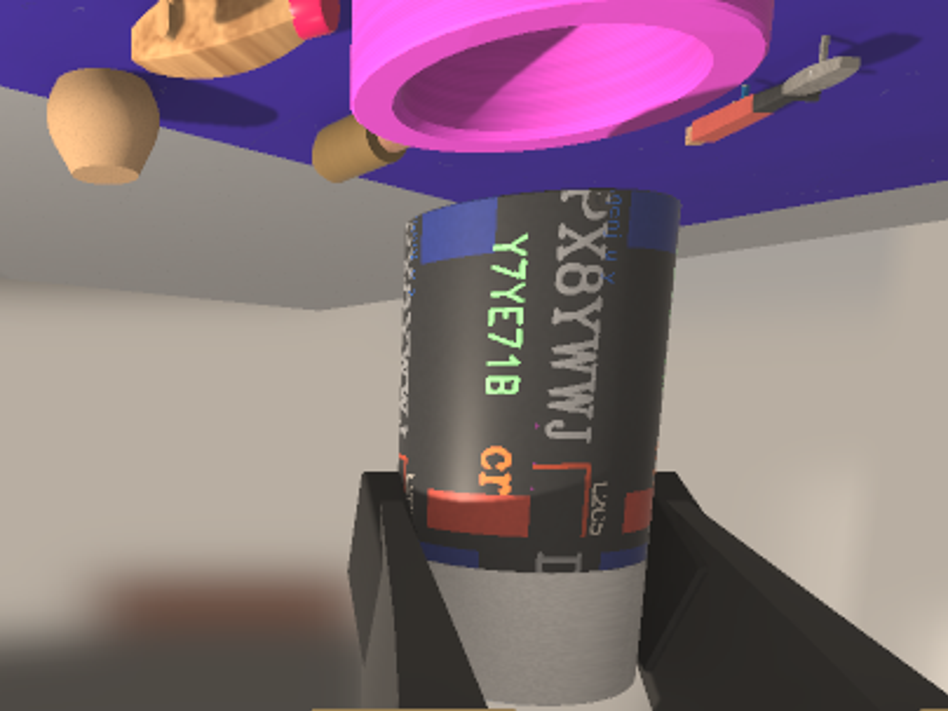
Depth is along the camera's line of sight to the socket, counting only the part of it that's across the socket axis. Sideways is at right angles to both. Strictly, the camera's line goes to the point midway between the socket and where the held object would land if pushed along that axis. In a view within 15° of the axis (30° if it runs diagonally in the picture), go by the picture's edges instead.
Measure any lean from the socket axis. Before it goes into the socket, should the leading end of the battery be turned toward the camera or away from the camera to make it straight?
away
